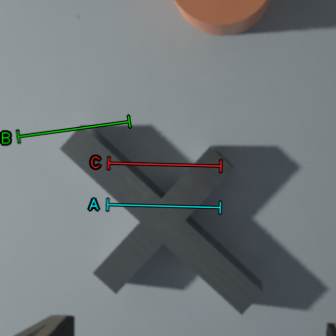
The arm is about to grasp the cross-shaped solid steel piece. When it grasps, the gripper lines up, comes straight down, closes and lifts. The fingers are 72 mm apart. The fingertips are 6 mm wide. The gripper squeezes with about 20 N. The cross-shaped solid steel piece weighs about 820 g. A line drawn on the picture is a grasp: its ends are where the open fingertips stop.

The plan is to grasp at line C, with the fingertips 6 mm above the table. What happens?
A finger hits the cross-shaped solid steel piece on the way in.
